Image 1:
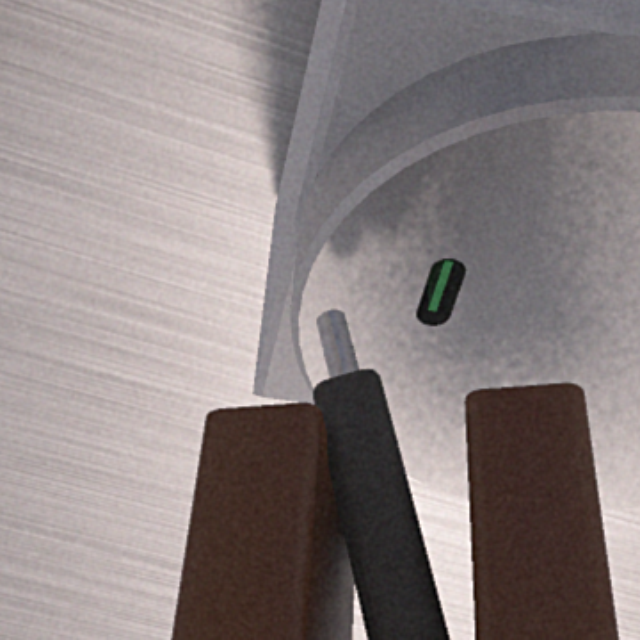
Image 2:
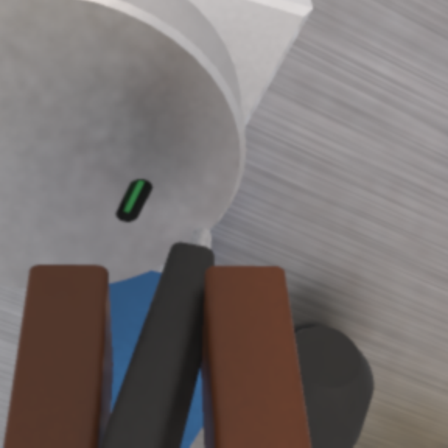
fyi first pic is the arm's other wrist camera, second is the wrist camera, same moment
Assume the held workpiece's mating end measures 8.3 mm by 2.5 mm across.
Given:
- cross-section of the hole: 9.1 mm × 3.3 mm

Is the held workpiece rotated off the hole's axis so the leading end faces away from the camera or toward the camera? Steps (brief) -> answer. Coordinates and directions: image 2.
If it were straight, the held workpiece would be seen about 52° from end-on
It's seen about 37° from end-on
Its tail end leans 52 - 37 = 15° toward the camera, so its leading end points away from the camera
So: Away
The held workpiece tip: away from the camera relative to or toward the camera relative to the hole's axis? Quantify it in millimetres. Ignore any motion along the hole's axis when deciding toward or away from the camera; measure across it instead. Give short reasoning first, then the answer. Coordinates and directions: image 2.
Image 2: leading end at (201, 253), hole at (133, 201)
Image 1: leading end at (334, 330), hole at (440, 292)
Let g be the gap along the axis, d the offset away from image 2's camera, and s the offset to the right in image 2
s ≈ 9.0 mm
In image 2 it looks 6.5 mm out along the axis: 0.75 g + 0.67 d - 0.03 s = 6.5
In image 1 it looks 3.0 mm out along the axis: 0.74 g - 0.67 d + 0.07 s = 3.0
Solving: g = 6.1 mm, d = 3.2 mm
So: Away, 3.2 mm
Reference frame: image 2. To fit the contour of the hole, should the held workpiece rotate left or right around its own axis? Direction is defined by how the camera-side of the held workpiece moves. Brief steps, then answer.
Across its leading end, its midline runs from (192, 251) to (210, 255)
Matched to the hole, that would run from (192, 249) to (209, 257)
So it's rolled about 20° left
So: Right
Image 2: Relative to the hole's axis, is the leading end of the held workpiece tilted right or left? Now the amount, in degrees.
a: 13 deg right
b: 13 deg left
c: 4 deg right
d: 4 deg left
a
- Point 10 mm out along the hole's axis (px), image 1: (443, 381)
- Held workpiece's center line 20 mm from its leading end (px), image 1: (391, 564)
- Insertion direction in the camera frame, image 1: [0.01, -0.56, 0.83]
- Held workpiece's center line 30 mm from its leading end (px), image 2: (148, 429)
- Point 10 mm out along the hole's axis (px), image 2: (132, 260)
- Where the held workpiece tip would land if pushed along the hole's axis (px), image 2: (199, 216)
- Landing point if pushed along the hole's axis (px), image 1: (337, 277)
